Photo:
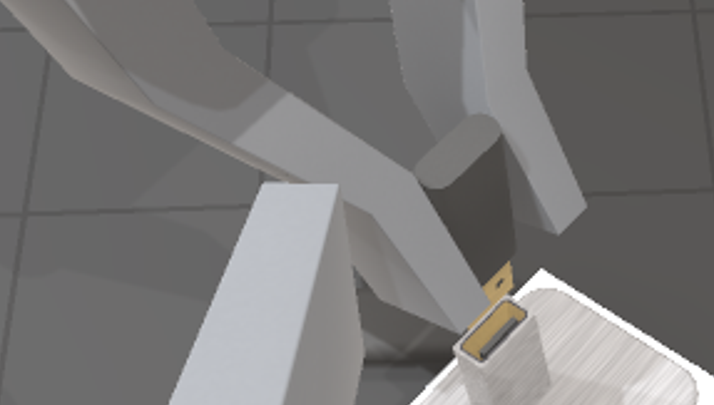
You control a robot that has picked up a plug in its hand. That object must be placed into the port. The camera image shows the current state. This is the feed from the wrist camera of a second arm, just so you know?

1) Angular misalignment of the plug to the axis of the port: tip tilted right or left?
left

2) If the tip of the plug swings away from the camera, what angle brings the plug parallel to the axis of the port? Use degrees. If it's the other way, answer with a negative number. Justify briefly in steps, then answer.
If it were straight, the plug would be seen about 35° from end-on
It's seen about 30° from end-on
Its rear end leans 35 - 30 = 5° towards the camera, so its tip points away from the camera
Answer: -5

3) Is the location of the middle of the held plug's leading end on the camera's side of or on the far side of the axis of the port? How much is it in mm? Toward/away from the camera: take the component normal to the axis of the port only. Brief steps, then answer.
Tip at x=483, y=301, port at x=494, y=330
Gap along the axis ≈ 9.1 mm
Pushed straight in, it lands at x=490, y=328
Its miss has a component of 2.5 px away from the camera
Scale that way ≈ 4.44 px/mm
Offset = 2.5 / 4.44 = 0.6 mm
Answer: far side, 0.6 mm
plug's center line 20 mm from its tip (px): x=473, y=244
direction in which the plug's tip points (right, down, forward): [0.02, 0.58, 0.81]
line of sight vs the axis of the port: 34 degrees
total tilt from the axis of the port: 6 degrees
